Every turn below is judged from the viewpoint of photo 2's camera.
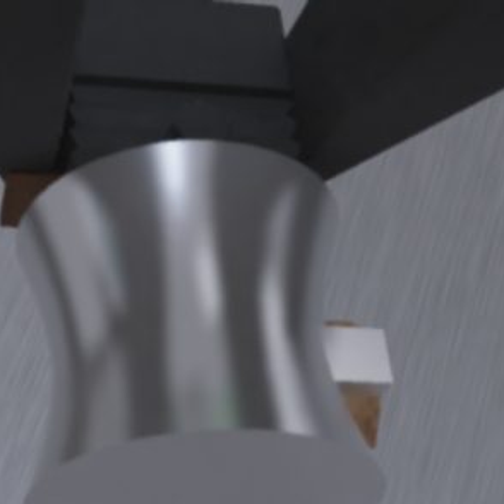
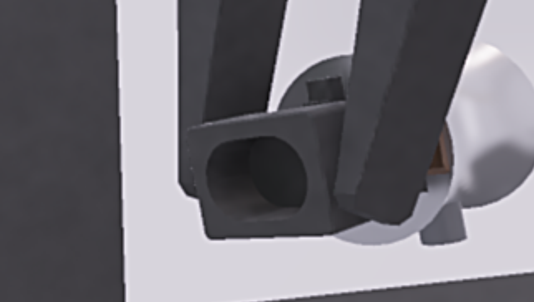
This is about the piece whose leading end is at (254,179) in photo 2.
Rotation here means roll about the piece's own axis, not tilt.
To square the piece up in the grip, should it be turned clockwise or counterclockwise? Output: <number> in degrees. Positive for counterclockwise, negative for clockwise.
-7
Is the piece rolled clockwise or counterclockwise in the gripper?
counterclockwise
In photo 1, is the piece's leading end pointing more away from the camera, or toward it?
away
